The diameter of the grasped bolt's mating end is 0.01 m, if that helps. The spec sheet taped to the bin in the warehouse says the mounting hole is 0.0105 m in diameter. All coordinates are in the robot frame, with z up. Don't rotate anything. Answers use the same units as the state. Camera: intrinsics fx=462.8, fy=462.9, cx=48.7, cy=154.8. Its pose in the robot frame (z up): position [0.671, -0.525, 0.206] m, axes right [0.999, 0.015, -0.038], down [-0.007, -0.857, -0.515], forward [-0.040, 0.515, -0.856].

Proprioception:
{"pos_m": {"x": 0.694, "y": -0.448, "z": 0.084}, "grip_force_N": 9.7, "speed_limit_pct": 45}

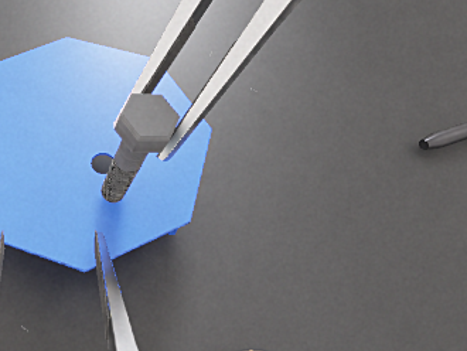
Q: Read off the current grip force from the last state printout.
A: 9.7 N
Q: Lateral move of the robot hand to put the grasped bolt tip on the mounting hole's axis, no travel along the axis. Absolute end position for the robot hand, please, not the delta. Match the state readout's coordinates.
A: {"x": 0.691, "y": -0.433, "z": 0.084}
